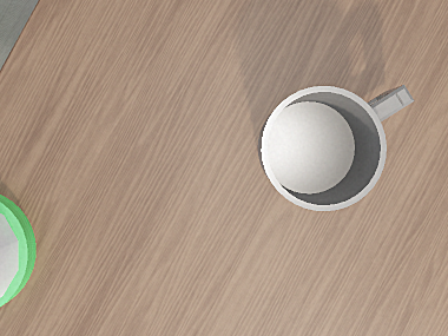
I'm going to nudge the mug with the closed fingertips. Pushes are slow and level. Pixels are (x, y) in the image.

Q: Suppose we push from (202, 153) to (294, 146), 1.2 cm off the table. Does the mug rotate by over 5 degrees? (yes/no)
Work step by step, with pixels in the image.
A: In the image, it goes mostly right.
The center of mass is at (321, 143).
The push's line passes through the center of mass.
Pushing right, through the center of mass, slides it with almost no turn.
Answer: no
